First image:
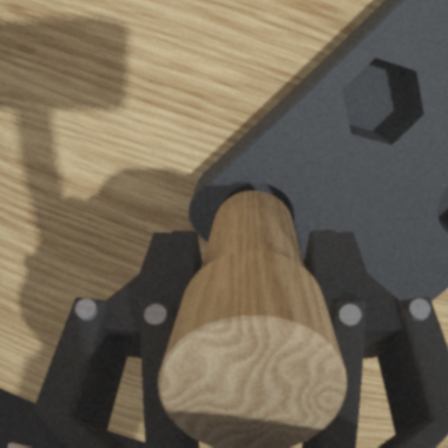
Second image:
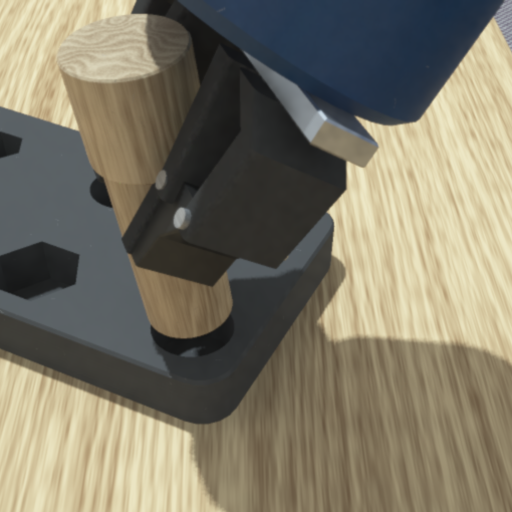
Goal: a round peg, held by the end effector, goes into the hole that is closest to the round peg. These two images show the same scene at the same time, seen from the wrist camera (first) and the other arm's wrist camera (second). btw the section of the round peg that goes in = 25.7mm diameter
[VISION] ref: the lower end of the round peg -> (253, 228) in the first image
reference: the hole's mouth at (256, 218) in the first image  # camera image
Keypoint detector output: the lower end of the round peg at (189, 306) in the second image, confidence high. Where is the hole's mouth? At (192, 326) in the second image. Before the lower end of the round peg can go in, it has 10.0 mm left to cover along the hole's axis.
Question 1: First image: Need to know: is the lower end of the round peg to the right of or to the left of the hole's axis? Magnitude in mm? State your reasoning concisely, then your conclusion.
Tip at (253, 228), hole at (256, 218)
Gap along the axis ≈ 10.0 mm
Pushed straight in, it lands at (253, 216)
Its miss has a component of 3.8 px to the left
Scale that way ≈ 2.92 px/mm
Offset = 3.8 / 2.92 = 1.3 mm
Final answer: Left, 1.3 mm

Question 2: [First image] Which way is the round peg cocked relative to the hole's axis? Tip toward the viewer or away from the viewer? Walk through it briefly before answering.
If it were straight, the round peg would be seen about 27° from end-on
It's seen about 19° from end-on
Its rear end leans 27 - 19 = 8° toward the viewer, so its tip points away from the viewer
Final answer: Away

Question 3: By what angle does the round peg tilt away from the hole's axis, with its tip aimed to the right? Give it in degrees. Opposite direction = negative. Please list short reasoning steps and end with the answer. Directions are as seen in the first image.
Tip at (253, 228)
50 mm back along its center line: (253, 301)
If it were straight, that would be at (252, 325)
The difference has a component of 0.7 px to the right
At about 4.5 px/mm, that's 0.7 / 4.5 = 0.2 mm
Its rear end leans asin(0.2 / 50) = 0° that way
Final answer: 0

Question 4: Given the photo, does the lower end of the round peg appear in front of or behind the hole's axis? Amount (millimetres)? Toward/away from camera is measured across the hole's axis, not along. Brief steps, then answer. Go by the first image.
The first image: tip at (253, 228), hole at (256, 218)
The second image: tip at (189, 306), hole at (192, 326)
Let g be the gap along the axis, d the offset away from the first image's camera, and s the offset to the right in the first image
s ≈ -1.3 mm
In the first image it looks 3.5 mm out along the axis: 0.43 g + 0.9 d + 0.01 s = 3.5
In the second image it looks 6.1 mm out along the axis: 0.72 g + 0.18 d + 0.68 s = 6.1
Solving: g = 9.9 mm, d = -0.8 mm
Final answer: In front, 0.8 mm

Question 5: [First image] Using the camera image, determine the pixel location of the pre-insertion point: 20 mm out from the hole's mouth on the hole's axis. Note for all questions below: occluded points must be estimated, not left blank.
(257, 245)

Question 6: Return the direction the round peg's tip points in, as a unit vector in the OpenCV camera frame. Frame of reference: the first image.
[0.06, -0.07, 1.00]

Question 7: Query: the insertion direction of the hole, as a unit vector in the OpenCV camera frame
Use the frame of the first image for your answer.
[0.06, -0.20, 0.98]

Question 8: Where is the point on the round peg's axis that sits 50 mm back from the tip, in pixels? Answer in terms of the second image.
(154, 168)

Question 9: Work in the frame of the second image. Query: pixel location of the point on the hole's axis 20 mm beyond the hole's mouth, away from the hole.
(189, 278)

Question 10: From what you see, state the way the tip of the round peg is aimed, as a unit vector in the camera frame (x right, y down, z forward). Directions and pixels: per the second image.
[0.04, 0.65, 0.76]

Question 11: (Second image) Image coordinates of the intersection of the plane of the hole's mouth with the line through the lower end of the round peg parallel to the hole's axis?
(191, 330)

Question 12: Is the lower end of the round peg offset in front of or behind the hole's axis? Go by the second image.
In front
